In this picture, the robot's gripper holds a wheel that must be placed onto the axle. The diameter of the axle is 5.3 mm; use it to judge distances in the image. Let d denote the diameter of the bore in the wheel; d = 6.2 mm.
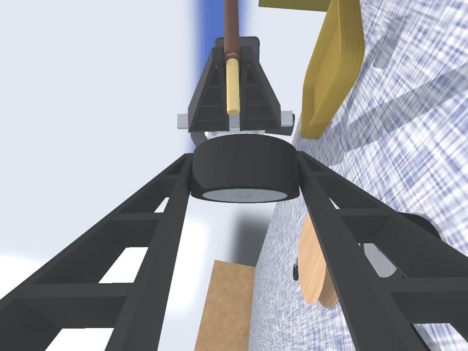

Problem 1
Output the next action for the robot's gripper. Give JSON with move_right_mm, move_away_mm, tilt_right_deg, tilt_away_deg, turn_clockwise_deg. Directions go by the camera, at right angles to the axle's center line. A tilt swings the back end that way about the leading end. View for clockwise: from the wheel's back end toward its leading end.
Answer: {"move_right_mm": -4.0, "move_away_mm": -5.6, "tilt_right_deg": 2, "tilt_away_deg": 0, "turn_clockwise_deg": 0}
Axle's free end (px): [233, 112]
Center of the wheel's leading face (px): [244, 155]
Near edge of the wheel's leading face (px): [245, 132]
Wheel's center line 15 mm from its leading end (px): [244, 191]
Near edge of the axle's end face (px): [233, 109]
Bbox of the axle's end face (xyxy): [226, 109, 239, 116]
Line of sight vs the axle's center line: 58°
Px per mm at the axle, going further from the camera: 1.4
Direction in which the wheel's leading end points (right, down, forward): [0.01, -0.97, 0.25]
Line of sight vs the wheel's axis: 70°
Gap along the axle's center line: 1.63 cm
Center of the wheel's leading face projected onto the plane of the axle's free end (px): [243, 119]
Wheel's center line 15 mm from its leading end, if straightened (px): [245, 191]
